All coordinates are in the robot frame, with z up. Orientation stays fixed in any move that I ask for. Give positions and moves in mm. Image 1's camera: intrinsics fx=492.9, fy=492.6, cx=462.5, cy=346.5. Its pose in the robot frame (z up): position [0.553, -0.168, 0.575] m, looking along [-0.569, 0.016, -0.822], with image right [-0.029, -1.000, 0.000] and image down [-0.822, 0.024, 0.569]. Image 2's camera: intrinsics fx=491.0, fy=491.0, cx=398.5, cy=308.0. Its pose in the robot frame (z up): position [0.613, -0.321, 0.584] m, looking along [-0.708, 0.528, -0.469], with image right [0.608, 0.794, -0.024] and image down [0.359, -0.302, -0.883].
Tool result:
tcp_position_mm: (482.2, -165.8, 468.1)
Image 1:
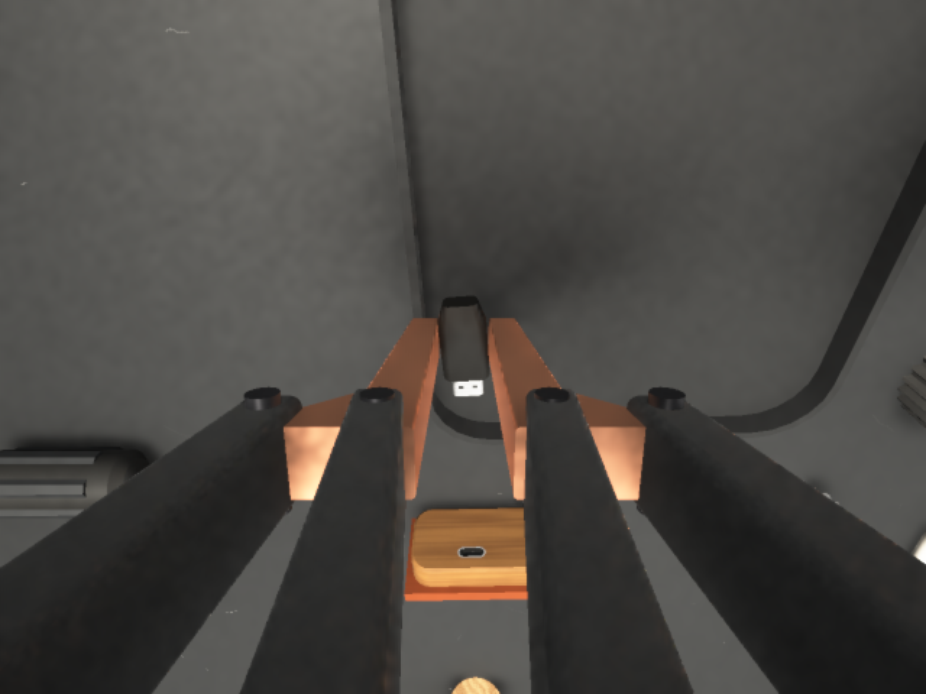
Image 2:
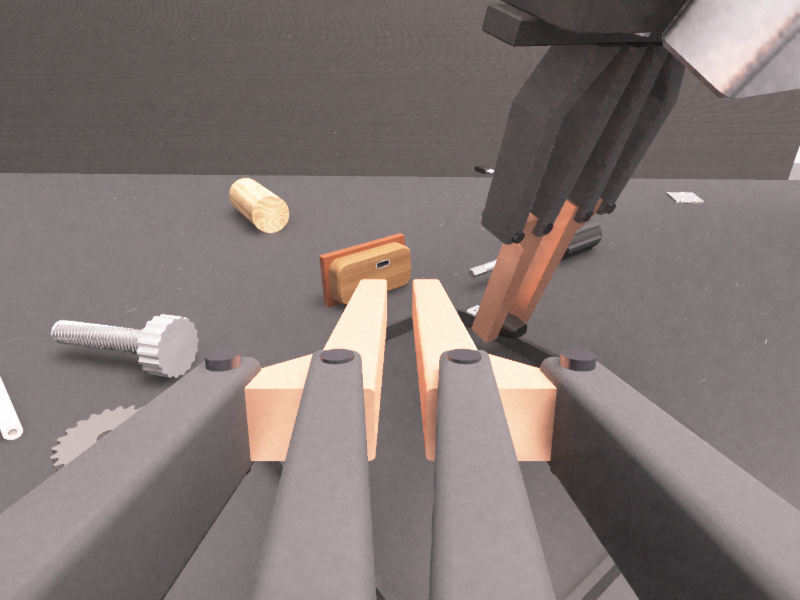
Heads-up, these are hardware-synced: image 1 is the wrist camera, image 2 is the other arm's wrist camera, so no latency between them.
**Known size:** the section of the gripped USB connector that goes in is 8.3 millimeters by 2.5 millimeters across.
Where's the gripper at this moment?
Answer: (482.2, -165.8, 468.1)
